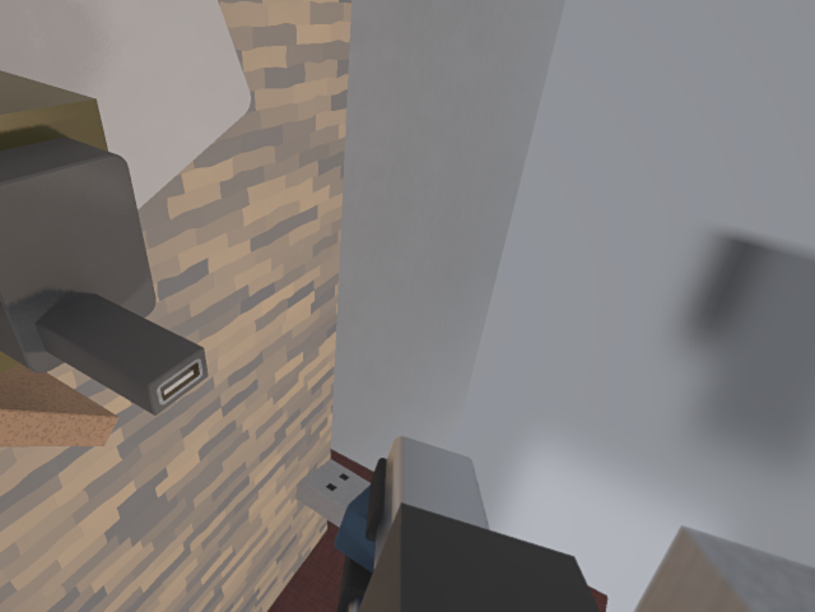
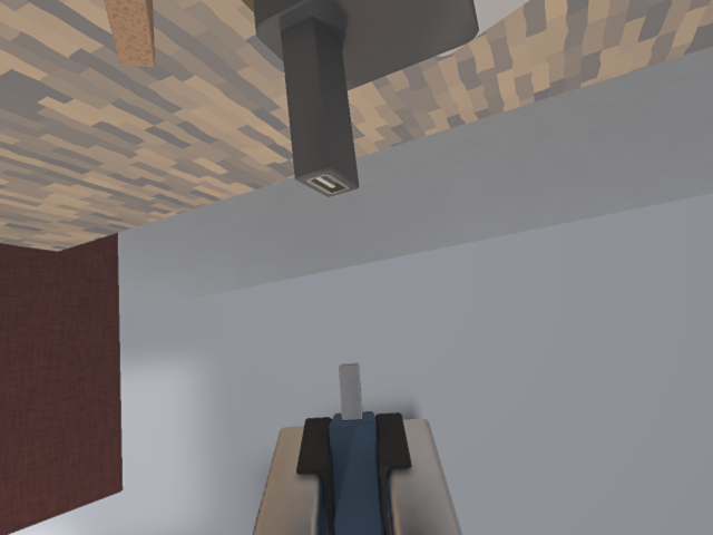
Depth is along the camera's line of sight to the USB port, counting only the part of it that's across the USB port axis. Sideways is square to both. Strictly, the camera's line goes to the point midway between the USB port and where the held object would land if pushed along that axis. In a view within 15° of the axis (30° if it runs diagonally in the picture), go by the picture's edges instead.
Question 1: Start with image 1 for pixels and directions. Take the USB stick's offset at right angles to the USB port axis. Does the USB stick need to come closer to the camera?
No.
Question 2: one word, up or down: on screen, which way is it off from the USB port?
down
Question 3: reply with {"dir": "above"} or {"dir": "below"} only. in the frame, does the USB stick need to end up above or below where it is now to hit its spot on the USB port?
{"dir": "above"}
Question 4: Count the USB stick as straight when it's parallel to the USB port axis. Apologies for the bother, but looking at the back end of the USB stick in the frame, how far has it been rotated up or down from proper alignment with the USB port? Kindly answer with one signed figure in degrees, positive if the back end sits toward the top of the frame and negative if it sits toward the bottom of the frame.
-2.6°
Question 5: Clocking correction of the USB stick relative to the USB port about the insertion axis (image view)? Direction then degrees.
CCW 24.1 deg
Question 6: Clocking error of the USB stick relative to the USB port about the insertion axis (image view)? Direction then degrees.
CW 24.1 deg
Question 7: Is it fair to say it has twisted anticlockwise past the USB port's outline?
No
